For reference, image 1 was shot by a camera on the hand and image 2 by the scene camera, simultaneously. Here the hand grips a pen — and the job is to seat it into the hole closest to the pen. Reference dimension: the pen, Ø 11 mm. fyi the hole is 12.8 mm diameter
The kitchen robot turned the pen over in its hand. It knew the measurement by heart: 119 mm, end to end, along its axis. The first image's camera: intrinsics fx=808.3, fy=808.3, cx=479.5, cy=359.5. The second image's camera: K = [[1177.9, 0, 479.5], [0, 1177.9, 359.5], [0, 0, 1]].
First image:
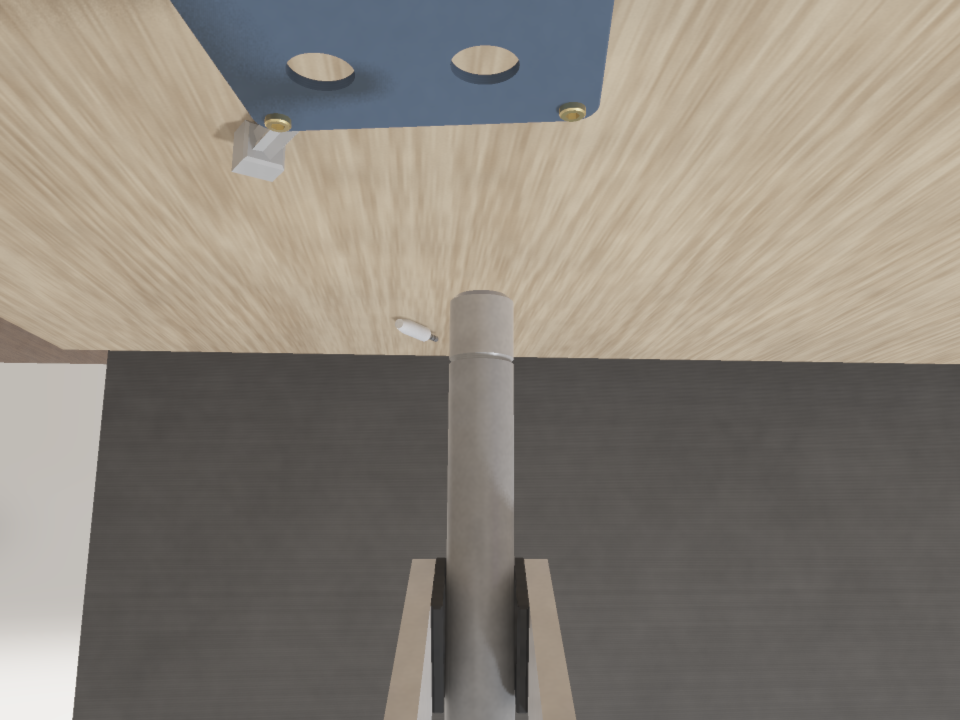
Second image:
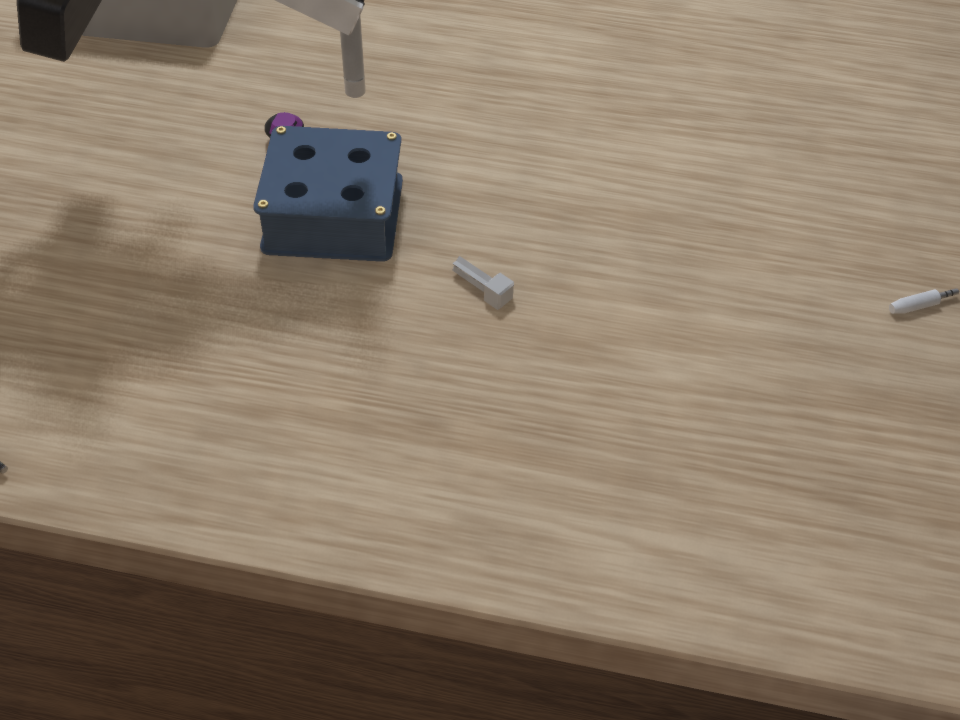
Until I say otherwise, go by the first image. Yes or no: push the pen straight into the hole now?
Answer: Yes. It's lined up and straight, so guide it straight in.
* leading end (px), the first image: x=481, y=297
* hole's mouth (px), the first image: x=485, y=65
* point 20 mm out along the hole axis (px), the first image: x=485, y=166
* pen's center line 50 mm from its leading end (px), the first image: x=480, y=597
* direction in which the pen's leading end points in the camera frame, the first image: [0.01, -0.98, 0.21]
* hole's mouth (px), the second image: x=359, y=155
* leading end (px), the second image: x=355, y=92
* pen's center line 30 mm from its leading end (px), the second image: x=351, y=45
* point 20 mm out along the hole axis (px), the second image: x=357, y=127
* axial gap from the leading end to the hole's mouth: 44 mm
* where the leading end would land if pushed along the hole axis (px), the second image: x=359, y=156
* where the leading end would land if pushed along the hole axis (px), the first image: x=481, y=67
